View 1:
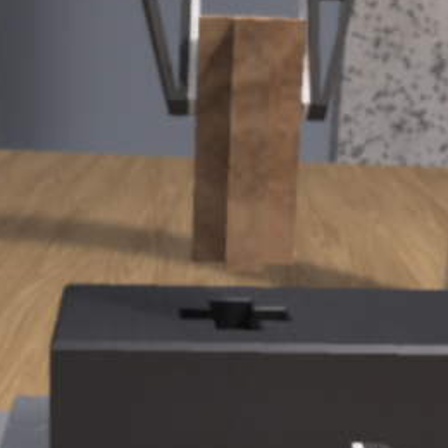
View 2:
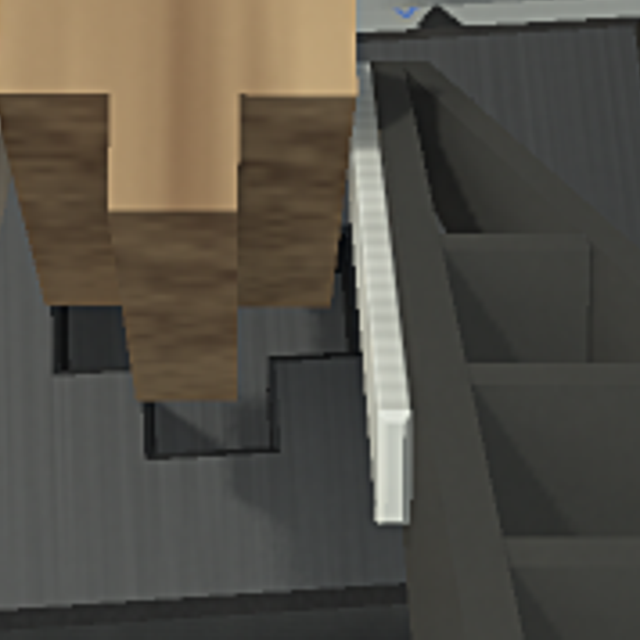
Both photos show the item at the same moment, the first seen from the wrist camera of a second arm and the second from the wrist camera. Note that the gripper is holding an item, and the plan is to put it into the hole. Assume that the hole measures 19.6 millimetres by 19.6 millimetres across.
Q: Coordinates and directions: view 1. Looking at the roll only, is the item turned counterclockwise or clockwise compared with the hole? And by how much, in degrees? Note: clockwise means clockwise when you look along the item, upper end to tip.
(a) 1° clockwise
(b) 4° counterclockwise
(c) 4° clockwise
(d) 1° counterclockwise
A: c
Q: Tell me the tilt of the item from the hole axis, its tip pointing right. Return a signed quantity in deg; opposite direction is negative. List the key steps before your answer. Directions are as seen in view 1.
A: Tip at [241, 258]
30 mm back along its center line: [248, 89]
If it were straight, that would be at [249, 89]
The difference has a component of 0.9 px left
At about 5.81 px/mm, that's 0.9 / 5.81 = 0.2 mm
Its upper end leans asin(0.2 / 30) = 0° that way
So: 0
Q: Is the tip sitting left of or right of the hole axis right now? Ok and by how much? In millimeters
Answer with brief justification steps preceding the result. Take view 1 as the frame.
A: Tip at [241, 258], hole at [233, 313]
Gap along the axis ≈ 10.4 mm
Pushed straight in, it lands at [238, 313]
Its miss has a component of 4.8 px right
Scale that way ≈ 5.46 px/mm
Offset = 4.8 / 5.46 = 0.9 mm
So: 0.9 mm right
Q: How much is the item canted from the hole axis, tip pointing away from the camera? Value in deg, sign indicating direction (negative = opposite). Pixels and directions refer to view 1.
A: 1
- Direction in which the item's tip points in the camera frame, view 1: [-0.03, 0.96, 0.28]
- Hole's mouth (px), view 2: [204, 299]
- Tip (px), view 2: [188, 257]
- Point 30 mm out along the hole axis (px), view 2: [196, 175]
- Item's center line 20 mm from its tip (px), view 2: [182, 164]
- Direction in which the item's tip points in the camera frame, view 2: [-0.01, 0.46, 0.89]
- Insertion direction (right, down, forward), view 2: [0.00, 0.45, 0.89]
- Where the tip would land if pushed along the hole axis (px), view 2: [191, 295]
